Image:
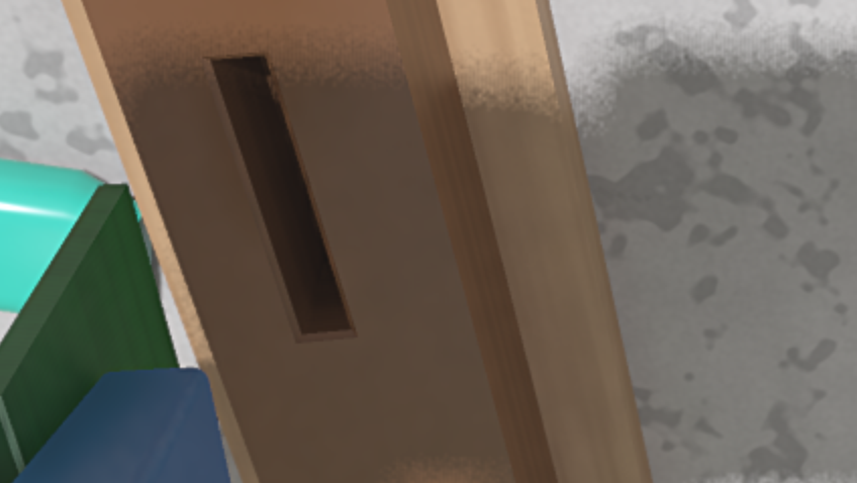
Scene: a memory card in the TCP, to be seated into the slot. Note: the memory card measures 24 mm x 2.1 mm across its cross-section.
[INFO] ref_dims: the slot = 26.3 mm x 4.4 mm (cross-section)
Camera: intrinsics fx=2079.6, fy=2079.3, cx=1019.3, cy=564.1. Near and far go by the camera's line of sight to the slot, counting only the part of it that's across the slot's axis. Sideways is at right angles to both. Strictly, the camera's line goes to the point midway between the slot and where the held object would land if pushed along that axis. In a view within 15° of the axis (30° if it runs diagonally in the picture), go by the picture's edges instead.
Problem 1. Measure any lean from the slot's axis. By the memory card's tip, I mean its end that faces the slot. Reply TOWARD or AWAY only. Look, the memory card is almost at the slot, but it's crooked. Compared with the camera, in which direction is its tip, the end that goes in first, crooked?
AWAY

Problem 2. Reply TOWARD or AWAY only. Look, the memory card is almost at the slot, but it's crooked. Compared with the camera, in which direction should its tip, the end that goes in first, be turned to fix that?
TOWARD

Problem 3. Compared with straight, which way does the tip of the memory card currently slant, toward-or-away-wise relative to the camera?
Away from the camera

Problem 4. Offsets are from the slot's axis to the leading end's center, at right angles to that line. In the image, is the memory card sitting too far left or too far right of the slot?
Left

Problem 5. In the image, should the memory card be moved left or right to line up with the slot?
Right

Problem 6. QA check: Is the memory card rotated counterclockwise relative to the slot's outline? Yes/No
No

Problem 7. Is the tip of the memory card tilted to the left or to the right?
The tip is tilted to the right.

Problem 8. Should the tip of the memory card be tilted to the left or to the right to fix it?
The tip should be tilted to the left.

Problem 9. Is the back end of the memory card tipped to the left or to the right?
left
